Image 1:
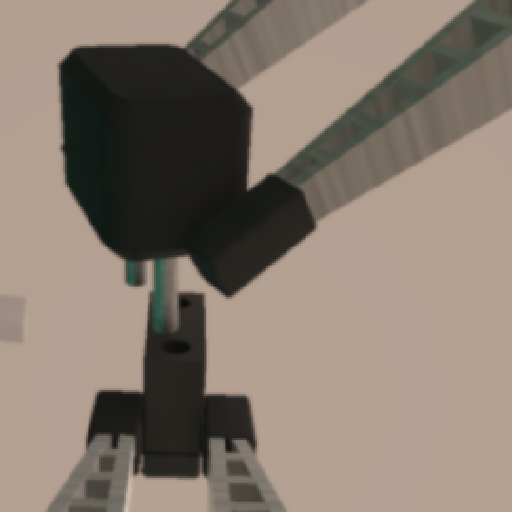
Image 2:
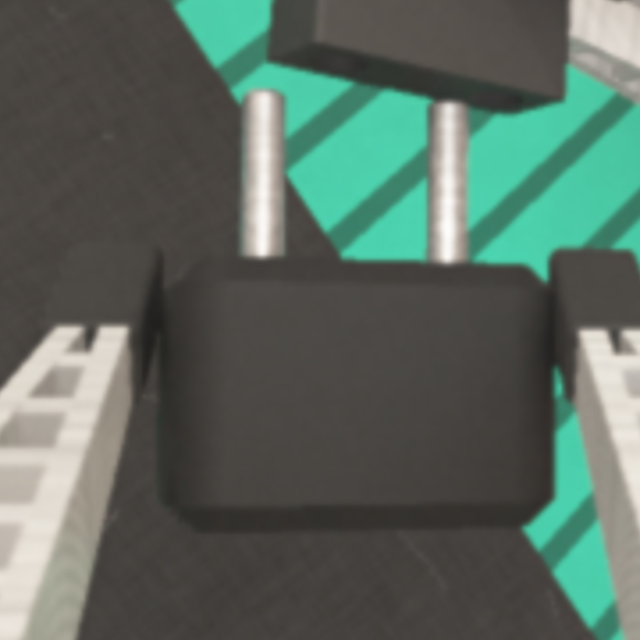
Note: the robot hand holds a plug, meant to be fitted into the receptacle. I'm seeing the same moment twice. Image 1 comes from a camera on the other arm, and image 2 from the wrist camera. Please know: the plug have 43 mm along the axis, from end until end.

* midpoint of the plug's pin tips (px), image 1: (149, 305)
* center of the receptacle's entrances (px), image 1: (176, 323)
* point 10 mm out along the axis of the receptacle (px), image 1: (178, 273)
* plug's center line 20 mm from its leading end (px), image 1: (150, 205)
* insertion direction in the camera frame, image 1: [-0.07, 0.87, 0.49]
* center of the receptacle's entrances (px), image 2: (419, 82)
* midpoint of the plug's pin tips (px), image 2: (357, 96)
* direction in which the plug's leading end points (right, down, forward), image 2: [0.00, -0.99, 0.11]
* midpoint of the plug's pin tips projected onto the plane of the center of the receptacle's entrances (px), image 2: (358, 82)
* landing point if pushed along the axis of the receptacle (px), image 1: (149, 313)

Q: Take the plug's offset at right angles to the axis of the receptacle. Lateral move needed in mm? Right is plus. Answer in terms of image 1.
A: 5 mm

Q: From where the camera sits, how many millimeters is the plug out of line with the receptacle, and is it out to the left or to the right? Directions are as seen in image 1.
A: 5 mm, to the left

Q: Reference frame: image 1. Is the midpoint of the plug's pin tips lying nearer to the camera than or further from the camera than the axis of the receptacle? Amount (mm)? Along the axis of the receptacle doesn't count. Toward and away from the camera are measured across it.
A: 4 mm further

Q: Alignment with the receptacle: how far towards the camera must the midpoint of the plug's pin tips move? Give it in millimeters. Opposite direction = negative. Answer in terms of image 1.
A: 4

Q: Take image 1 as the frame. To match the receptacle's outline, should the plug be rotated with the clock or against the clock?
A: with

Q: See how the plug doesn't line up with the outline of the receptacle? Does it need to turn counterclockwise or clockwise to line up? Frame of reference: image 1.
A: clockwise

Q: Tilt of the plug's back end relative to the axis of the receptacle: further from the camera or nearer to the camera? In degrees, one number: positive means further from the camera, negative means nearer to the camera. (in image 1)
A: -4

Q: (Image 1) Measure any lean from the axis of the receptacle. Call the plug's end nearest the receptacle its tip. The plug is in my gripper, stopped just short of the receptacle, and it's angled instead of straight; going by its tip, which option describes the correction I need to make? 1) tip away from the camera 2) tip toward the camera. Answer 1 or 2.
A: 2

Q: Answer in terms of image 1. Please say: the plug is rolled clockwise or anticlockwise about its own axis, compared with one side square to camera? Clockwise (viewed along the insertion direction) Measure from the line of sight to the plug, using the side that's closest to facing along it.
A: anticlockwise

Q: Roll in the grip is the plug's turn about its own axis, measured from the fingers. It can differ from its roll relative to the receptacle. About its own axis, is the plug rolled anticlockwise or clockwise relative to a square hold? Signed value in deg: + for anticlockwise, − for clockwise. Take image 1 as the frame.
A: -11

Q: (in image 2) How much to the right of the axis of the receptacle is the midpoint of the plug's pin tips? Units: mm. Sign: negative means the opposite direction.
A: -6

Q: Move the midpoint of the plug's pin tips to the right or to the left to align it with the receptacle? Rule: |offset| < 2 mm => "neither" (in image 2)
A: right

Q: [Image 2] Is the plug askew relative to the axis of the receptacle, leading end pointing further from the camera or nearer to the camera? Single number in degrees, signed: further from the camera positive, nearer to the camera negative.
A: -3
